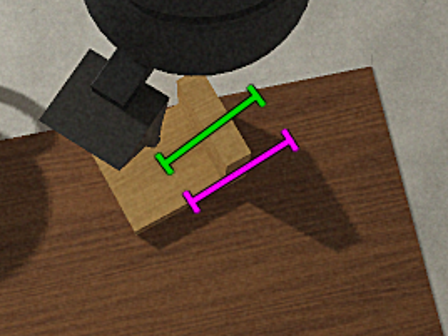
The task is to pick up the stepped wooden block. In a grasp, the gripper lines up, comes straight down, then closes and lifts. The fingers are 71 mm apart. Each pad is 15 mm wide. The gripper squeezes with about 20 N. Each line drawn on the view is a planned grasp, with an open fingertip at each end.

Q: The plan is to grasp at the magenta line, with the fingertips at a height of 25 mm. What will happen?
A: It's held firmly, and lifts cleanly.
